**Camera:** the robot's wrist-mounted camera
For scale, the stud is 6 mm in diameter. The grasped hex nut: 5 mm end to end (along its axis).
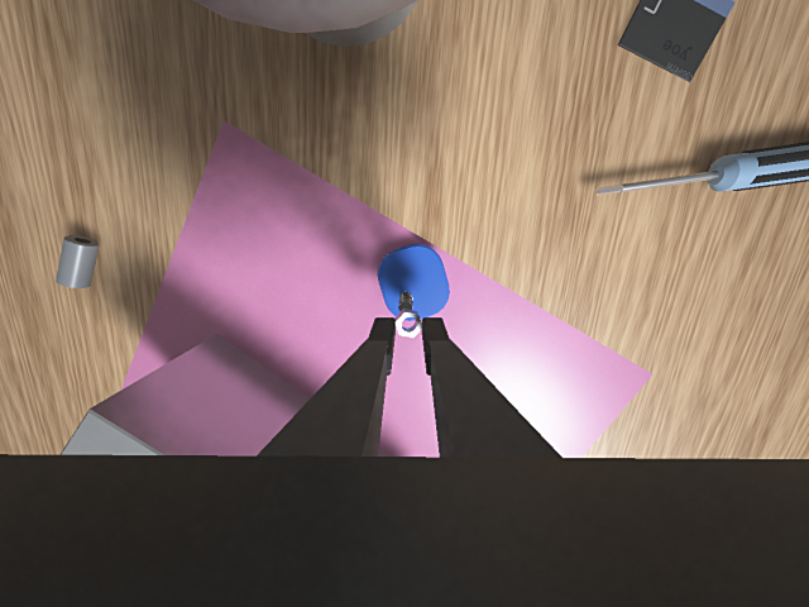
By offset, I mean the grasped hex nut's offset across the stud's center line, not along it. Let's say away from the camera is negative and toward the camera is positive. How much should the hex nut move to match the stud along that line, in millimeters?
+5.1 mm
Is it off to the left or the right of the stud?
right
